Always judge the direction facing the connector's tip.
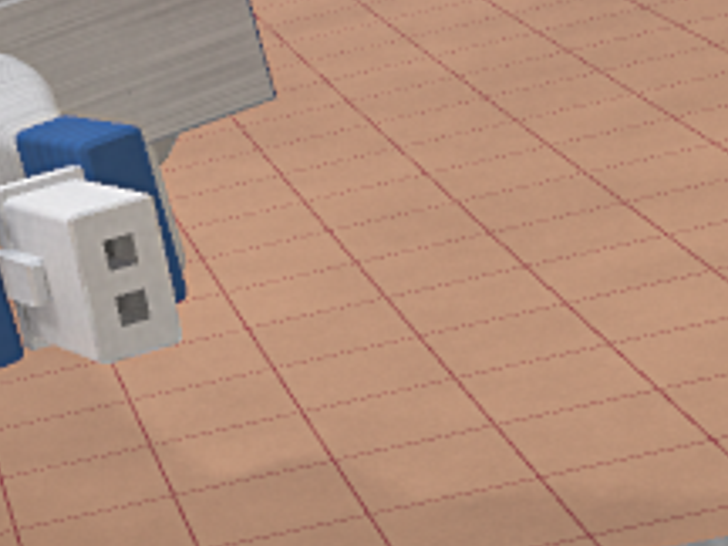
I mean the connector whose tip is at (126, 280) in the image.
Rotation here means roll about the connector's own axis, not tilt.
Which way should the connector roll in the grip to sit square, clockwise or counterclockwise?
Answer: Counterclockwise
